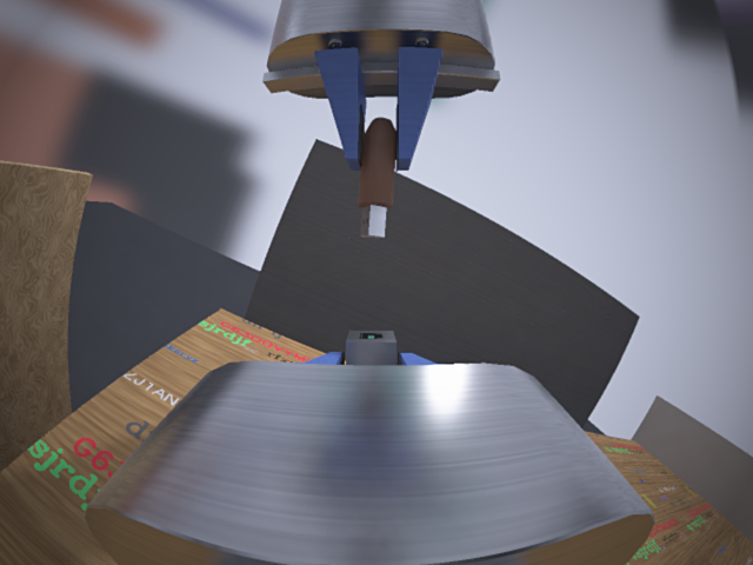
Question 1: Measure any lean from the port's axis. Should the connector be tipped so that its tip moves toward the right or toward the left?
Its tip should move toward the right.

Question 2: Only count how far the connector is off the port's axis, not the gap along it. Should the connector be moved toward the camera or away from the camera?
toward the camera
